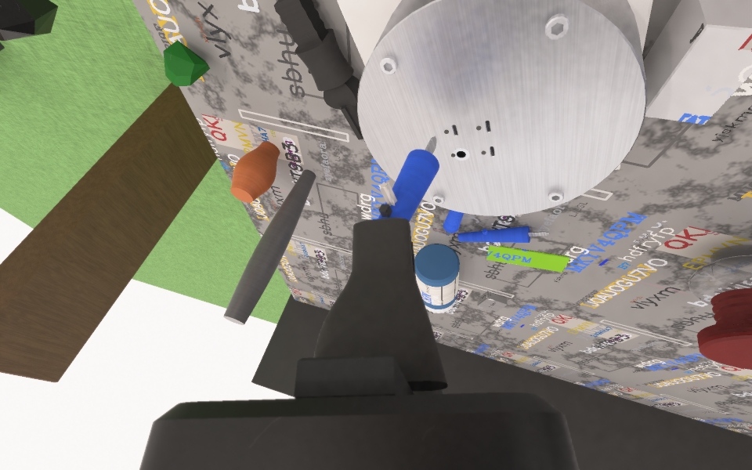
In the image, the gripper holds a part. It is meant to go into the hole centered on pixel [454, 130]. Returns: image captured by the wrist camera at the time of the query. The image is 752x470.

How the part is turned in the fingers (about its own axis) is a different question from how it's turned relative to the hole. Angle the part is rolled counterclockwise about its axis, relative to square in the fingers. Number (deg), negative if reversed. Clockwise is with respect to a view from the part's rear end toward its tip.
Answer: 14.9
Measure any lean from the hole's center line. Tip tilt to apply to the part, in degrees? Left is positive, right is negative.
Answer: +7.8°
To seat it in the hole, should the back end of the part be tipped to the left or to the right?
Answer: right
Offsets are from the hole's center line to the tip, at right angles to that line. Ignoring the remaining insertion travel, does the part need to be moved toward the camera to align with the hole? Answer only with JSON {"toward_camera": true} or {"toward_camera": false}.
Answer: {"toward_camera": false}
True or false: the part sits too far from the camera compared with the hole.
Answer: False
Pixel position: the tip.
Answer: (435, 138)
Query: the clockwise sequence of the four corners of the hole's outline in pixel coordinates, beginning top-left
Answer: (452, 125), (455, 125), (457, 135), (454, 135)
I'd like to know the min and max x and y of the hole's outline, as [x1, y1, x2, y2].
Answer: [452, 125, 457, 135]
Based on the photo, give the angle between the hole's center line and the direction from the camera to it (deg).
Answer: 41.1 degrees
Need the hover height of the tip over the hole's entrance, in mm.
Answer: 10.8 mm
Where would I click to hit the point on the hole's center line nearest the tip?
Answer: (450, 147)
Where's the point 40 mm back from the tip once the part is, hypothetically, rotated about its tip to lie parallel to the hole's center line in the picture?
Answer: (413, 214)
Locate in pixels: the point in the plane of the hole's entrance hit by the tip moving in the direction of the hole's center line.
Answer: (440, 121)
